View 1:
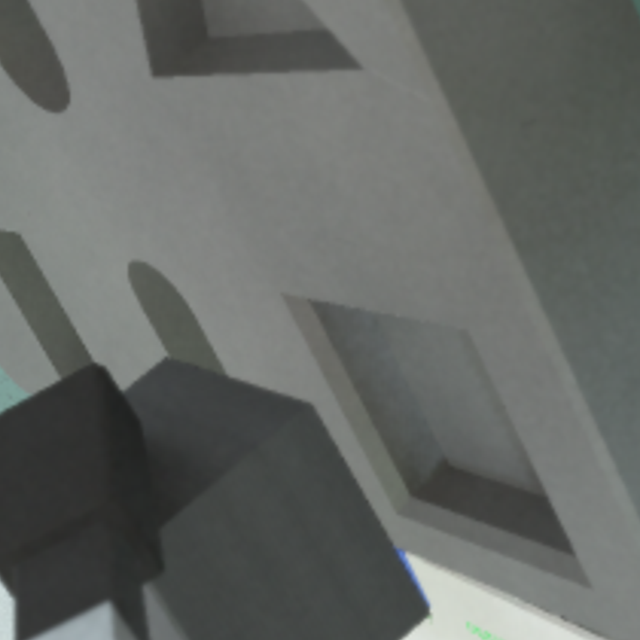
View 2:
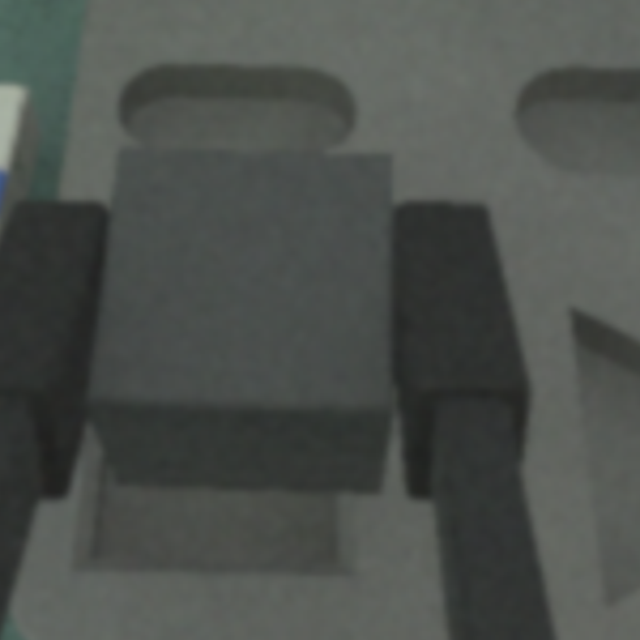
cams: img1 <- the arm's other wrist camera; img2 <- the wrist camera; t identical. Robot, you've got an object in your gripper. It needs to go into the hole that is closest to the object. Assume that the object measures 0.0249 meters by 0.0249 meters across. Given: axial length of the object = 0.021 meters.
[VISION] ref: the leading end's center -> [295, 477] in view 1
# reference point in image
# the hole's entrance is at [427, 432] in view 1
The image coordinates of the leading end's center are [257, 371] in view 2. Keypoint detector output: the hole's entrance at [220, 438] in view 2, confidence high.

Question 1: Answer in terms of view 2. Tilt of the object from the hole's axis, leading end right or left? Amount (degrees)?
2° right
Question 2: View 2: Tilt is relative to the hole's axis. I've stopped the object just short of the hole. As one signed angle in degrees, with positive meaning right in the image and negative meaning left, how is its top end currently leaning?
-2°
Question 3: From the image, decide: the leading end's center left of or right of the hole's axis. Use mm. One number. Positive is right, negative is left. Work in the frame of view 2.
4.0
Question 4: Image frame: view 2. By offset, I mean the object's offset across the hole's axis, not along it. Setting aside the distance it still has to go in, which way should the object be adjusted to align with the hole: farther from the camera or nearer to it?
Nearer
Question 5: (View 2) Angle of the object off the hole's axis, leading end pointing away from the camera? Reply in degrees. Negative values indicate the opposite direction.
0
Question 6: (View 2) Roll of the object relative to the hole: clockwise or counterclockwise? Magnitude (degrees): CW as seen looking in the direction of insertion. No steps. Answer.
1° clockwise
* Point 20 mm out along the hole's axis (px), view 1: [270, 556]
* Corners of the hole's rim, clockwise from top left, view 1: [295, 307], [462, 342], [573, 571], [399, 505]
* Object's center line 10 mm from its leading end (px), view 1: [217, 542]
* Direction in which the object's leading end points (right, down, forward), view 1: [0.77, -0.61, 0.17]
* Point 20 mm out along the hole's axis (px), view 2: [215, 360]
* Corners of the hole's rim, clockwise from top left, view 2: [112, 328], [339, 334], [339, 559], [88, 554]
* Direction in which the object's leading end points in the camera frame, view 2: [0.00, 0.52, 0.85]
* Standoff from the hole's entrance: 13.2 mm
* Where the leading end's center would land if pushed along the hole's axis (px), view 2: [257, 421]
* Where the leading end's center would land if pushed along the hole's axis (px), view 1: [397, 396]
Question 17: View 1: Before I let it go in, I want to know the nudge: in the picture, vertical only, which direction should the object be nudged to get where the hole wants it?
Down
